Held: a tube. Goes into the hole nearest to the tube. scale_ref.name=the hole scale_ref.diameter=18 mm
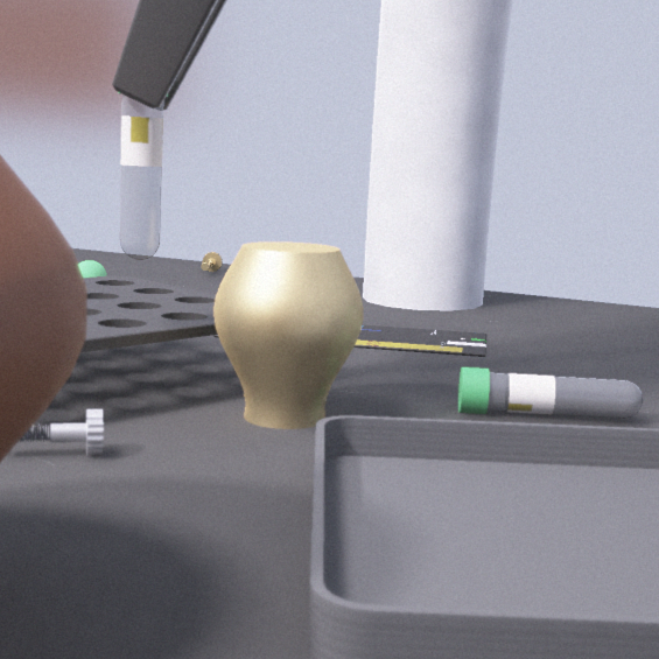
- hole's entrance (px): (122, 323)
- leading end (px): (139, 259)
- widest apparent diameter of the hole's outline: 50 px
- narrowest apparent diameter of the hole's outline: 9 px
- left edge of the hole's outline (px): (97, 322)
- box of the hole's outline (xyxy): [97, 319, 146, 327]
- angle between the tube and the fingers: 23°
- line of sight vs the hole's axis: 80°
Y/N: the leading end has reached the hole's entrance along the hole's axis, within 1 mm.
no
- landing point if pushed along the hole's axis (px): (139, 325)
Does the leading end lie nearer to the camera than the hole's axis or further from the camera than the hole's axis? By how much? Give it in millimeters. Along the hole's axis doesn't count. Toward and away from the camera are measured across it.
Hard to tell from this view: probably between 8 mm nearer and 2 mm further. A closer look or another angle would help.
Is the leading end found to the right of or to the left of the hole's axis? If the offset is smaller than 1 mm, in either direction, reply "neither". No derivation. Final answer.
right
